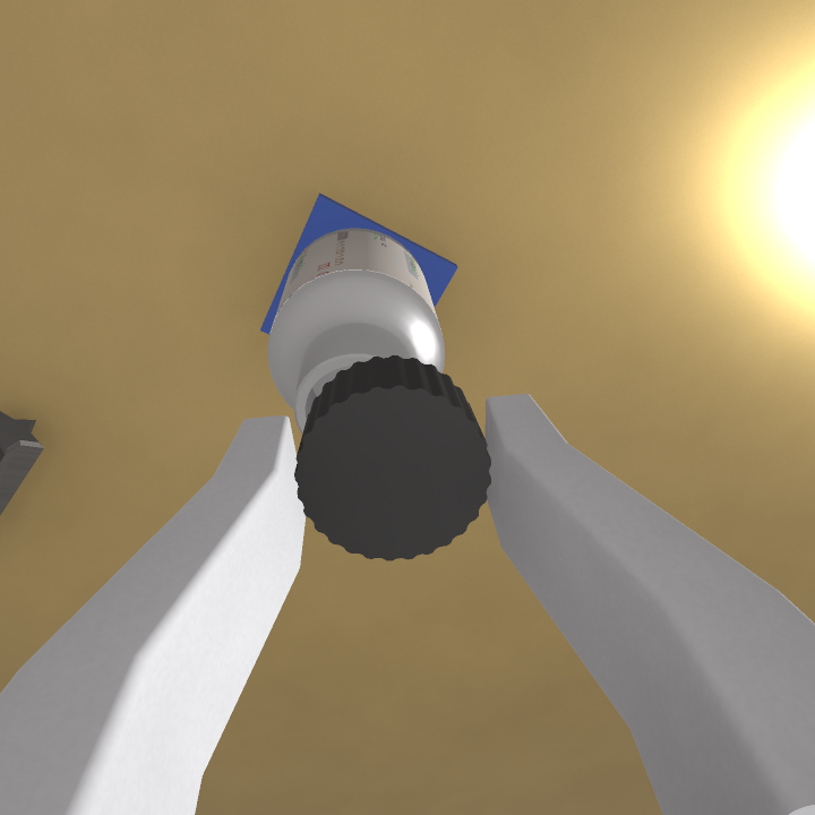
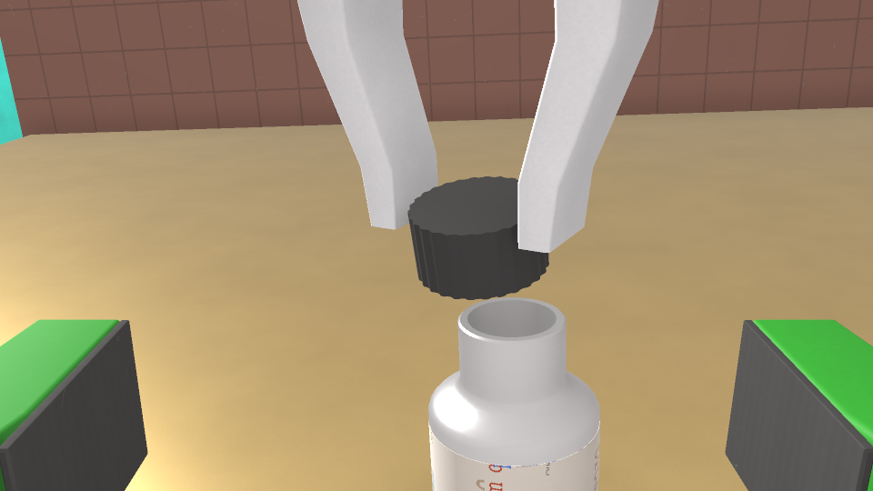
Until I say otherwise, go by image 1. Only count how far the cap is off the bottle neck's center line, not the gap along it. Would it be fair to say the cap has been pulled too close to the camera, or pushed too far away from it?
pulled
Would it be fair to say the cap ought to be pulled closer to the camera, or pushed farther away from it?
pushed
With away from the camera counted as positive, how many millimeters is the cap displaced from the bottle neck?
-2.6 mm
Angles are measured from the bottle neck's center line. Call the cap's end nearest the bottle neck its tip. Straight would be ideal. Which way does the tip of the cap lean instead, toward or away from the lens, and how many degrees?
Away from the lens, 10°
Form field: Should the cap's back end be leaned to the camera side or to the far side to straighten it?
The back end should be leaned 10° to the far side.
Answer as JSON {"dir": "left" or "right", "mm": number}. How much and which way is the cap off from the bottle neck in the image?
{"dir": "right", "mm": 6.8}
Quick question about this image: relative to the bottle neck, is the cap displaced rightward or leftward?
It's displaced rightward.
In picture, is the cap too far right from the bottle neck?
Yes
